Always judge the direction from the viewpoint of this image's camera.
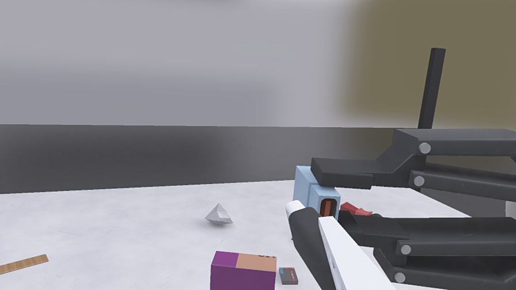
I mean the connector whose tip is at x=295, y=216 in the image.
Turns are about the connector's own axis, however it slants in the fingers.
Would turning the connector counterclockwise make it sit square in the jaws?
No

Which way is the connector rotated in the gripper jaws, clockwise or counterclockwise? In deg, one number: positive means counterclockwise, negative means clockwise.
7
